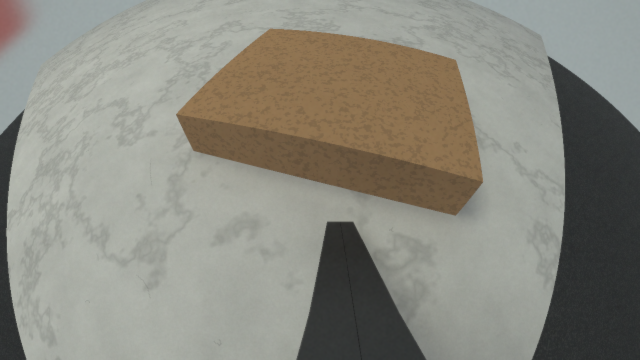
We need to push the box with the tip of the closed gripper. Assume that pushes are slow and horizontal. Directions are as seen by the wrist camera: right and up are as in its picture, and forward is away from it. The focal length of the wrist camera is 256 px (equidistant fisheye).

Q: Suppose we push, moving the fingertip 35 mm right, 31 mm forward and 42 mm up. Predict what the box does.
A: It slides, and turns counterclockwise by about 15° (seen from above).
